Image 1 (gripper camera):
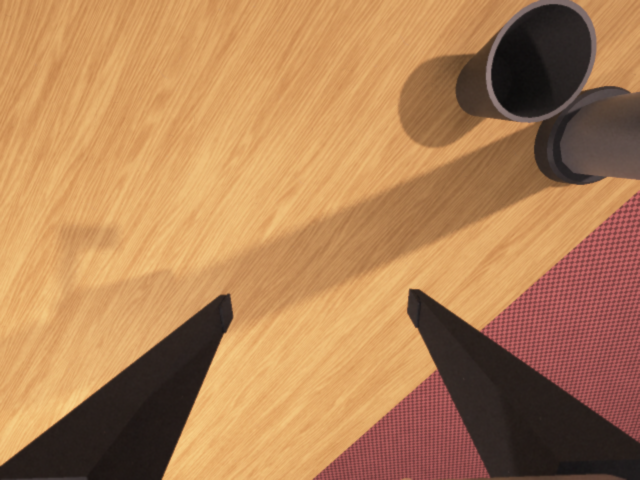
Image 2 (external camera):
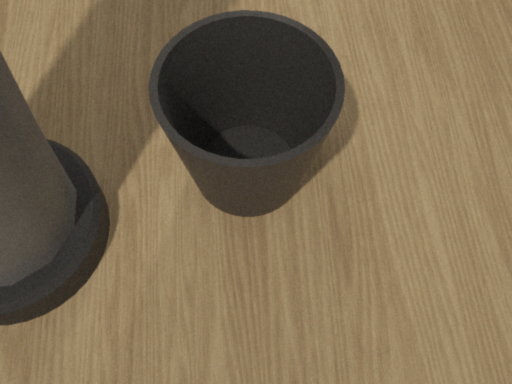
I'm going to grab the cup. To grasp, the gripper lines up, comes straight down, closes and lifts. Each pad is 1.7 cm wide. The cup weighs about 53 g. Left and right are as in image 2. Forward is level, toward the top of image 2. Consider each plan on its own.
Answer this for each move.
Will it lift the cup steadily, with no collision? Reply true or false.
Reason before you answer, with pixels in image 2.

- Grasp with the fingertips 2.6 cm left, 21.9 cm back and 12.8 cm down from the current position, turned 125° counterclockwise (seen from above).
Open fingertips: (133, 128) and (350, 166)
Their height above the table: 2.7 cm
Way in: clear.
The fingers overlap it by 4.4 cm from their tips.
Width at the pads: 7.4 cm
Once gripped, the pads press on it head-on.
Weight: about 53 g
Center of mass: (247, 134), 0.4 cm horizontally from the middle of where it's gripped
The pads can hold that.
Answer: true

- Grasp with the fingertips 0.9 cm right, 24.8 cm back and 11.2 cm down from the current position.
Open fingertips: (231, 268) and (402, 117)
Their height above the table: 4.2 cm
Way in: clear.
The fingers overlap it by 2.8 cm from their tips.
They only catch its edge, so the first finger pushes it aside.
Answer: false
